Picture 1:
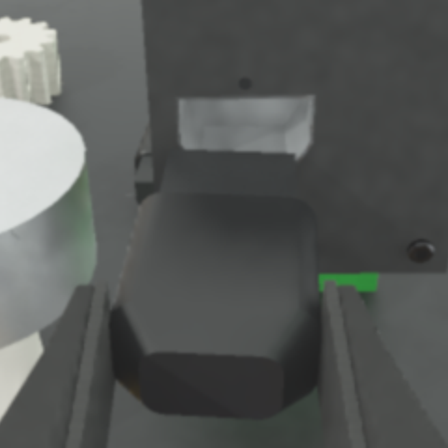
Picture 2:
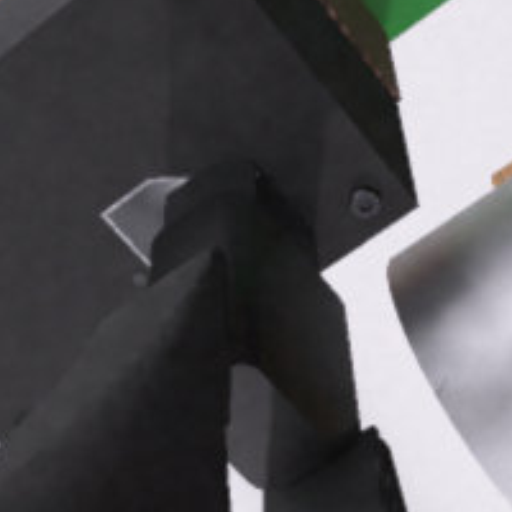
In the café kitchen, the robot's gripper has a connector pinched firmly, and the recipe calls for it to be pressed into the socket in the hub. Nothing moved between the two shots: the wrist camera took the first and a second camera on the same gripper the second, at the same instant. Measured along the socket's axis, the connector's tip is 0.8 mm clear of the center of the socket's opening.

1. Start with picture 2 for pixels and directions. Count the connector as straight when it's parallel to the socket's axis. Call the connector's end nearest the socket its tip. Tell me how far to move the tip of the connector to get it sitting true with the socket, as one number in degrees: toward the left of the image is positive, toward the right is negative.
-2°
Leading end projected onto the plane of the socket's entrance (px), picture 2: (247, 218)
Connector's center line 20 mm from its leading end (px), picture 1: (225, 252)
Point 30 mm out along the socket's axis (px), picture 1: (248, 243)

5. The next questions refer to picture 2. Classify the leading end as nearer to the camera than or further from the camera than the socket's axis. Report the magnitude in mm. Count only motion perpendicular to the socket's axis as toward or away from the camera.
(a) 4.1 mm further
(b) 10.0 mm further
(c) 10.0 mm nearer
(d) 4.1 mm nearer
d
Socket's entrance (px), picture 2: (190, 241)
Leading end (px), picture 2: (247, 221)
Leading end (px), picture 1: (232, 183)
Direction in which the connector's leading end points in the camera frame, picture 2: [-0.02, -0.59, 0.81]
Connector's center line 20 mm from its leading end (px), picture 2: (250, 297)
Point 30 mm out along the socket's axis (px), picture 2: (181, 351)
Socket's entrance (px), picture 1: (245, 136)

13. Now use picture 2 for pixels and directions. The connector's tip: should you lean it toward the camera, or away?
away
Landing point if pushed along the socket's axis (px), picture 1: (232, 181)
